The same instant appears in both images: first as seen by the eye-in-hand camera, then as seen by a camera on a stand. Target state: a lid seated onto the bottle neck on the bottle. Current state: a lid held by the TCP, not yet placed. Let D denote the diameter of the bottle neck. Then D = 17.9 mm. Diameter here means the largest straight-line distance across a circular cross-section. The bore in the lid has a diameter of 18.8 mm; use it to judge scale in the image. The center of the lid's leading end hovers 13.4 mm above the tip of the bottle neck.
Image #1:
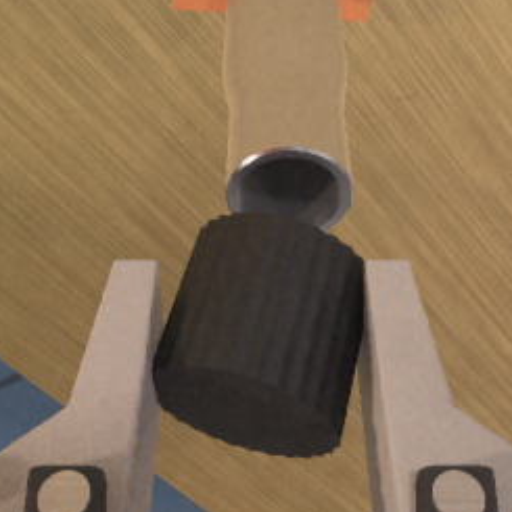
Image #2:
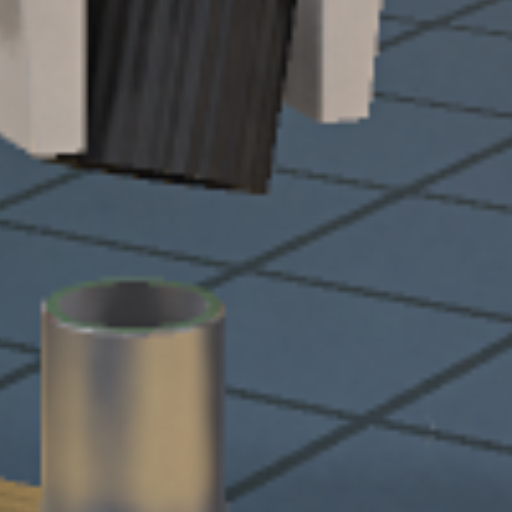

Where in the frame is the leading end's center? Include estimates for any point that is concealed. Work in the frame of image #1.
(283, 263)
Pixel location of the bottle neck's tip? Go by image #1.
(289, 197)
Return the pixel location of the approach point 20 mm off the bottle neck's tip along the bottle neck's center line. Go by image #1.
(294, 314)
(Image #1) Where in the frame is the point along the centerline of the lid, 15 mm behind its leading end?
(250, 379)
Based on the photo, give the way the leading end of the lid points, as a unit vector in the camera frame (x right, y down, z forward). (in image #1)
[0.27, -0.70, 0.66]
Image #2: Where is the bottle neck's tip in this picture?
(132, 304)
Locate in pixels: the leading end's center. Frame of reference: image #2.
(150, 175)
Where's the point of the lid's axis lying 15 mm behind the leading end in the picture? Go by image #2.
(173, 22)
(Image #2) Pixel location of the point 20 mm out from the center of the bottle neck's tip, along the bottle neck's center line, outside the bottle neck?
(132, 106)
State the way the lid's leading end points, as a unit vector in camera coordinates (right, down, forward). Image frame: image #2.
[-0.16, 0.99, -0.04]
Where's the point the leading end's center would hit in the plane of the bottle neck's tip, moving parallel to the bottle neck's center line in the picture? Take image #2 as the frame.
(150, 307)
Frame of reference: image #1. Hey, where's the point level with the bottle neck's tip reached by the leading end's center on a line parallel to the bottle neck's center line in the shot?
(281, 189)
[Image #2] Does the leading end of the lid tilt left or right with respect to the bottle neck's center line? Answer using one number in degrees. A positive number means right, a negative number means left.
-8.6
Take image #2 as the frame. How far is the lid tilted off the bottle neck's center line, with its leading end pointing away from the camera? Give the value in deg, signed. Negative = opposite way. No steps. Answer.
-18.6
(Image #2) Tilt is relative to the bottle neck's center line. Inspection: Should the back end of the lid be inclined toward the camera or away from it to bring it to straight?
The back end should be inclined 18.6° toward the camera.
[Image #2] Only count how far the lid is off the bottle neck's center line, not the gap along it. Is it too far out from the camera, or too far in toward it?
Too far in toward the camera, 0.9 mm.
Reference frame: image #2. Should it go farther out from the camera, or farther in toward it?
Farther out from the camera, 0.9 mm.
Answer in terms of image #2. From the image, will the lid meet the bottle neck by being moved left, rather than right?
Yes
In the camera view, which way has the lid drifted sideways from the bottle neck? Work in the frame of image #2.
To the right
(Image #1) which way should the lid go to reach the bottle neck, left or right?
right
